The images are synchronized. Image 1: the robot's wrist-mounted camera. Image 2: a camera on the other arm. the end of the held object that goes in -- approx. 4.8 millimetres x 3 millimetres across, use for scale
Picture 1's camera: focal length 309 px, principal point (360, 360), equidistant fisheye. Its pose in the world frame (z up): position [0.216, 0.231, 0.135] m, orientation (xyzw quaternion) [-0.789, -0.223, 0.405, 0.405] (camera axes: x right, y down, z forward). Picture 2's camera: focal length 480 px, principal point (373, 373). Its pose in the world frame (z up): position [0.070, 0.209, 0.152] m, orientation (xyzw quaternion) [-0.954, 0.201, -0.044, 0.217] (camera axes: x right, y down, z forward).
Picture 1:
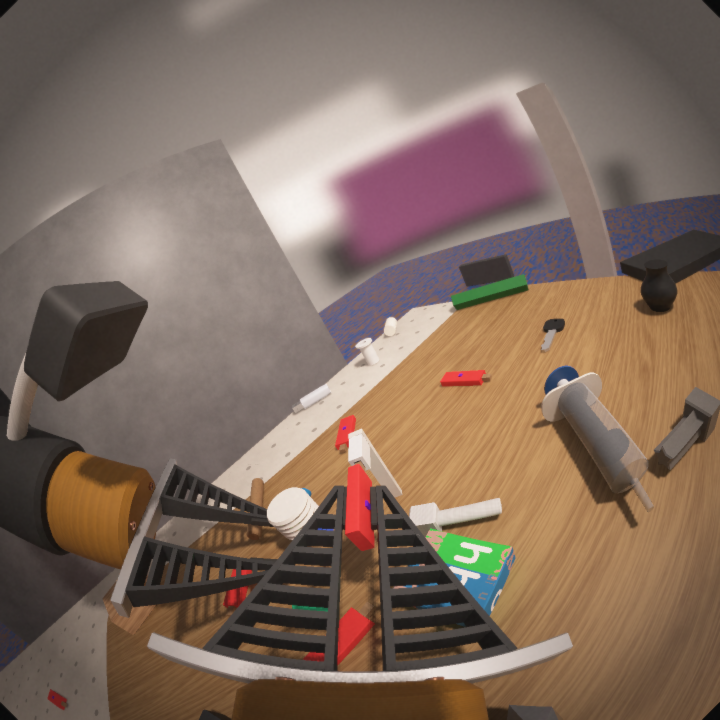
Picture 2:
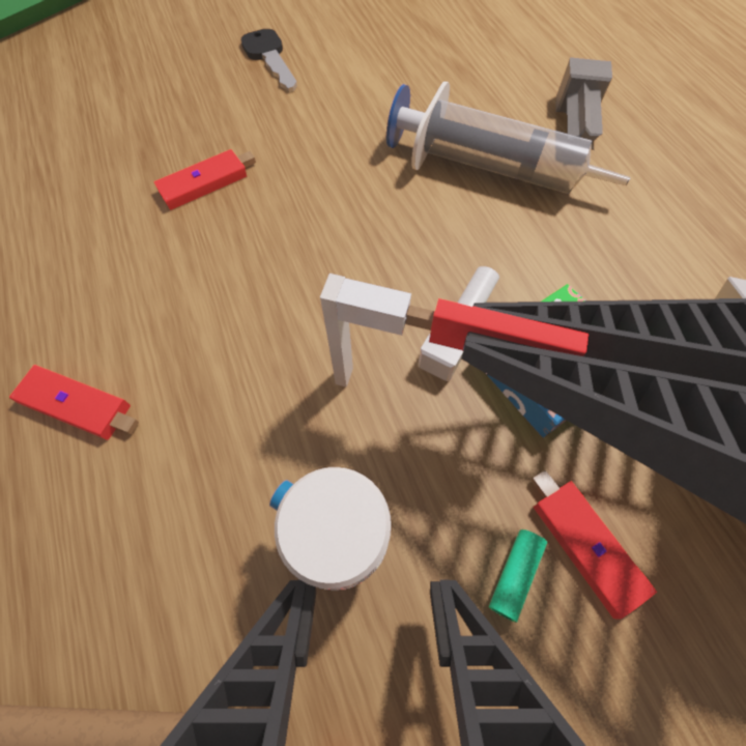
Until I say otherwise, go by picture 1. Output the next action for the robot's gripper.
It's lined up and straight, so guide it straight in.

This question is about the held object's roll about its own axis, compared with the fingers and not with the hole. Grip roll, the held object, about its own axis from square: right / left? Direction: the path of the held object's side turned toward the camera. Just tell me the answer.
left

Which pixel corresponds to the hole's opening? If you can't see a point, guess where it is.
(359, 465)

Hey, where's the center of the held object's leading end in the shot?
(360, 465)

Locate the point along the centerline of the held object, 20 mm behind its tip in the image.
(360, 496)

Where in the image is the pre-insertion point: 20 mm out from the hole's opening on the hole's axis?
(359, 496)

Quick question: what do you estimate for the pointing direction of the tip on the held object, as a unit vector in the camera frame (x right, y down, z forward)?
[0.00, -0.39, 0.92]

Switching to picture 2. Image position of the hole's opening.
(406, 315)

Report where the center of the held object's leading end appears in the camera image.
(407, 314)

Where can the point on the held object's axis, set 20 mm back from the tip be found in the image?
(484, 333)

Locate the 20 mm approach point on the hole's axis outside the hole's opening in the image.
(483, 333)

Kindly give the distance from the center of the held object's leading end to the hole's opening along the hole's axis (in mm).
0.2

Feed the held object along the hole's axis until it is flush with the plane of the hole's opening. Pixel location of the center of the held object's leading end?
(406, 314)

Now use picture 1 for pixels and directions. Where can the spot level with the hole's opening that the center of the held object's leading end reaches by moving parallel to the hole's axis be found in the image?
(360, 465)
